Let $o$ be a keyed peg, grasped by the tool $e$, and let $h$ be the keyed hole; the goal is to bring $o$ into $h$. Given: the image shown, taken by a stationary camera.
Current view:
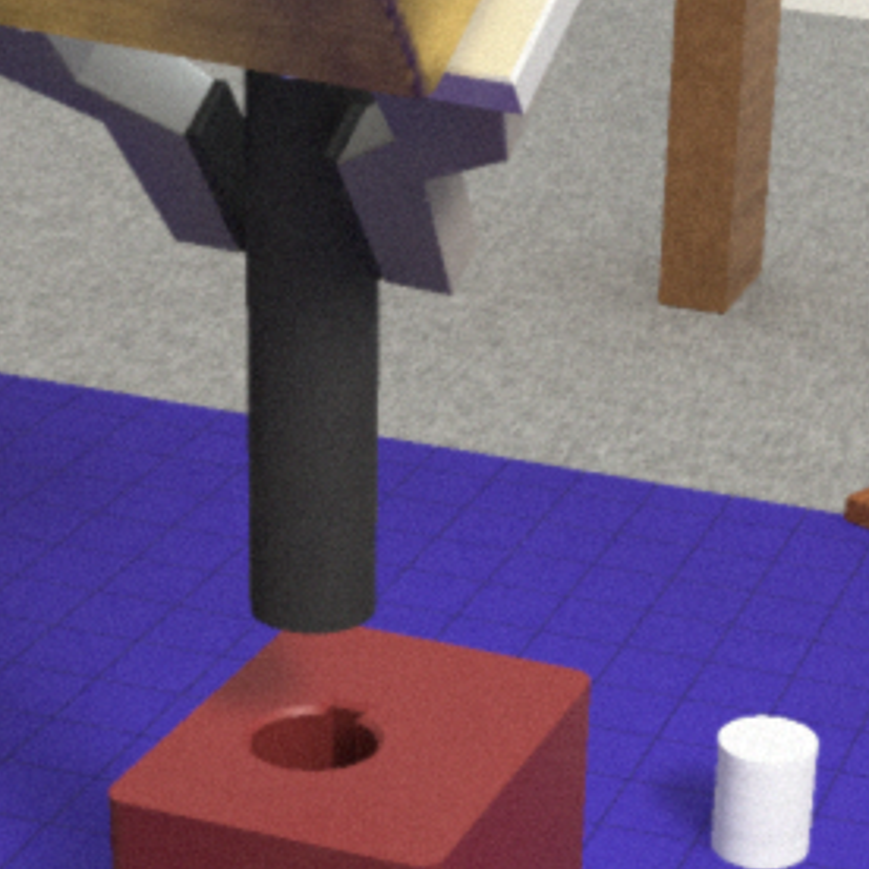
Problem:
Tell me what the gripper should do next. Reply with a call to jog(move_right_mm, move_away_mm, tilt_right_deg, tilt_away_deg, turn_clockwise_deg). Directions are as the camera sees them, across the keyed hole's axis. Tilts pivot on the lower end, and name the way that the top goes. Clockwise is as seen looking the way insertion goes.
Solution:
jog(0.1, -0.1, 0, 0, -4)
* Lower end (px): (313, 607)
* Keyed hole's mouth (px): (313, 737)
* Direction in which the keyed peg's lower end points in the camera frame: [-0.07, 0.89, 0.45]
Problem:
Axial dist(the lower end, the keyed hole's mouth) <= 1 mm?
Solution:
No
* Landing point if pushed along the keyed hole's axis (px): (313, 737)
